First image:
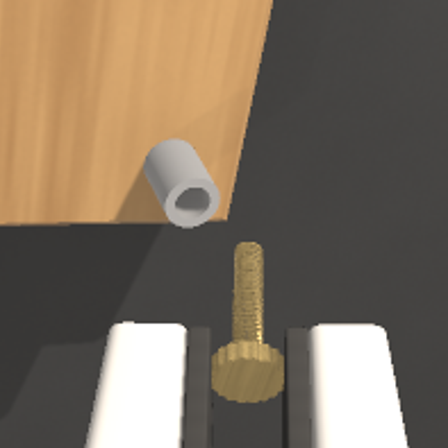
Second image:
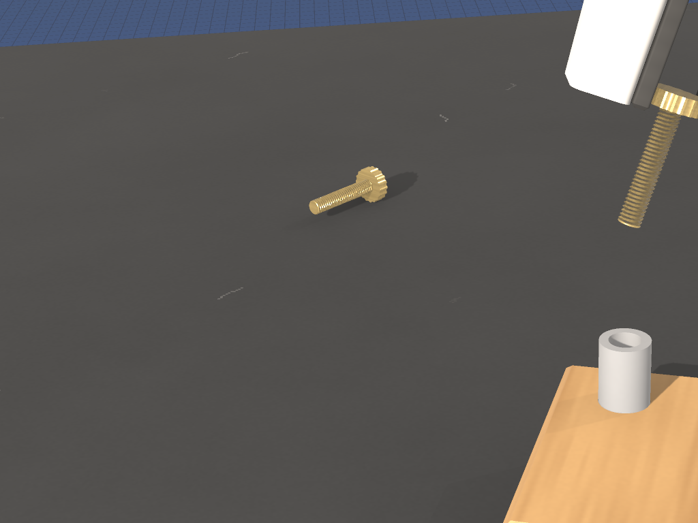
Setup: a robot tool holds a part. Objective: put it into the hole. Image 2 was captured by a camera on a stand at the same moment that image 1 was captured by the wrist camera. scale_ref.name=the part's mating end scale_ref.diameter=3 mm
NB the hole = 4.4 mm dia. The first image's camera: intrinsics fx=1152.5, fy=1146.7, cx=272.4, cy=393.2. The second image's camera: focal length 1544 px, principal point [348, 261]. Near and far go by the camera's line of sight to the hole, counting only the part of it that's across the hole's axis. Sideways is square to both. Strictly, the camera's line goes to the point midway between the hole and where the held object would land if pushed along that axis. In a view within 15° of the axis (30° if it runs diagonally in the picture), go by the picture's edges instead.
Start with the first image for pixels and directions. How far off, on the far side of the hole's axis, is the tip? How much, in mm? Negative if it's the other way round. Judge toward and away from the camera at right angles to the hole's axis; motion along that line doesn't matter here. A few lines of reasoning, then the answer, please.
The first image: tip at [248, 250], hole at [192, 203]
The second image: tip at [628, 223], hole at [625, 340]
Let g be the gap along the axis, d the offset away from the first image's camera, and s the offset to the right in the first image
s ≈ 2.8 mm
In the first image it looks 7.1 mm out along the axis: 0.61 g + 0.79 d - 0.01 s = 7.1
In the second image it looks 14.3 mm out along the axis: 0.89 g + 0.41 d - 0.2 s = 14.3
Solving: g = 19.5 mm, d = -6.0 mm
=> -6.0
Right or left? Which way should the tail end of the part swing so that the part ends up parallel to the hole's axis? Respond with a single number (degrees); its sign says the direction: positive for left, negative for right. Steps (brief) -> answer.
Tip at [248, 250]
10 mm back along its center line: [248, 324]
If it were straight, that would be at [282, 308]
The difference has a component of 37.7 px left
At about 10.16 px/mm, that's 37.7 / 10.16 = 3.7 mm
Its tail end leans asin(3.7 / 10) = 22° that way, so its tip points right
=> -22
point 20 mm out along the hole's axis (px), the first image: [248, 303]
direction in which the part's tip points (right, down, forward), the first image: [-0.01, -0.80, 0.60]
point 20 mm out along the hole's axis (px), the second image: [627, 199]
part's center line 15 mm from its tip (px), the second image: [672, 108]
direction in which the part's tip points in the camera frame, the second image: [-0.30, 0.91, 0.28]
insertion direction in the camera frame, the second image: [0.06, 0.91, 0.41]
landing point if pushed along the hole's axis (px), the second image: [626, 363]
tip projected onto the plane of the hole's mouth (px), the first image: [192, 155]
